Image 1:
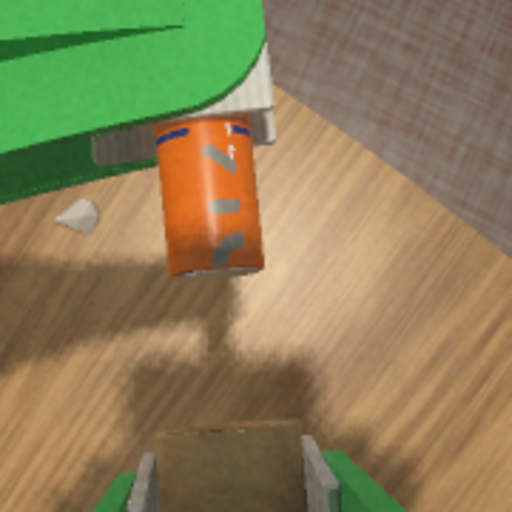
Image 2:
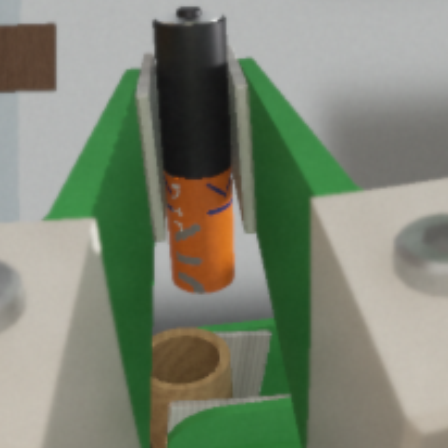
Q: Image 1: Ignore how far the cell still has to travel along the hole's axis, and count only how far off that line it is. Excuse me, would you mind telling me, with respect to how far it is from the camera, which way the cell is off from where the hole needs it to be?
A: Too near the camera
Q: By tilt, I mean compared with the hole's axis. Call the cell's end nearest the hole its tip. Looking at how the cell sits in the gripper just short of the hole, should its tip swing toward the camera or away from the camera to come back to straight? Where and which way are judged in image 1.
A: Its tip should swing 2° toward the camera.
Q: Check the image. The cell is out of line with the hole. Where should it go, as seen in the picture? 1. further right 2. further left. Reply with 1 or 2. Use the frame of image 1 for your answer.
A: 2
